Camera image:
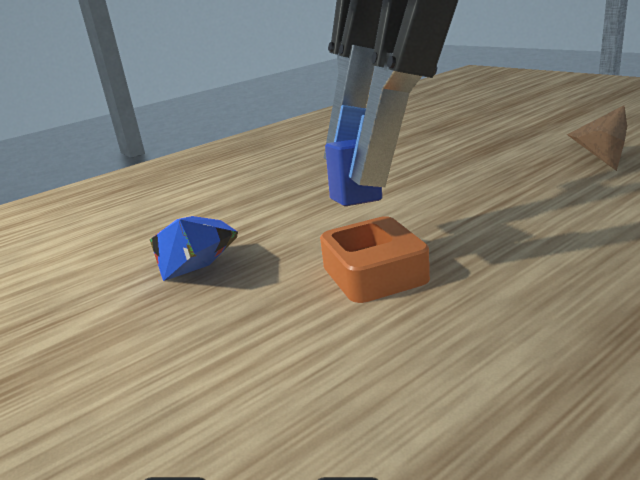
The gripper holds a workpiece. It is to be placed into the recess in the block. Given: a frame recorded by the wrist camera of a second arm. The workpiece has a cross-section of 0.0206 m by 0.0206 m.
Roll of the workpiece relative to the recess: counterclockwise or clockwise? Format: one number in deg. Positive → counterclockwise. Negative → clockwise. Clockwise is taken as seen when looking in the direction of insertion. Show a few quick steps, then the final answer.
Across its lower end, its midline runs from (337, 202) to (373, 196)
Matched to the recess, that would run from (337, 202) to (373, 196)
So it's rolled about 0°
Answer: 0
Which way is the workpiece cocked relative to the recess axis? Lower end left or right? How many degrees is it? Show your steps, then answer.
Lower end at (355, 199)
20 mm back along its center line: (352, 158)
If it were straight, that would be at (352, 160)
The difference has a component of 0.7 px right
At about 2.12 px/mm, that's 0.7 / 2.12 = 0.3 mm
Its top leans asin(0.3 / 20) = 1° that way, so its lower end points left
Answer: 1 degree left
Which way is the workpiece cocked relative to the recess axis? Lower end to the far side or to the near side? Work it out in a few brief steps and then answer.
Lower end at (355, 199)
20 mm back along its center line: (352, 158)
If it were straight, that would be at (352, 160)
The difference has a component of 2.0 px to the far side
At about 0.67 px/mm, that's 2.0 / 0.67 = 3.0 mm
Its top leans asin(3.0 / 20) = 9° that way, so its lower end points to the near side
Answer: near side
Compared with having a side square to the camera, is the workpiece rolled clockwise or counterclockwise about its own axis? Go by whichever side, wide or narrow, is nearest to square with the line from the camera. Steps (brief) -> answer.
Across its lower end, its midline runs from (337, 202) to (373, 196)
Square to the camera, that would run from (336, 201) to (375, 198)
So it's rolled about 21° counterclockwise
Answer: counterclockwise
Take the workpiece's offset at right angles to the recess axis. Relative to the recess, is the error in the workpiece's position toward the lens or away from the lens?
Away from the lens
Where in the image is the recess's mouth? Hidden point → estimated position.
(361, 236)
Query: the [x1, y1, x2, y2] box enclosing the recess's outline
[329, 222, 395, 253]
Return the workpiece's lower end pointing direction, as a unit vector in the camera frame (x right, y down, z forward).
[0.09, 0.95, 0.30]
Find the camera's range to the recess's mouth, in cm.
28.0 cm
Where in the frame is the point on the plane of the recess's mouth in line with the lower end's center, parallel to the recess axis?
(358, 232)
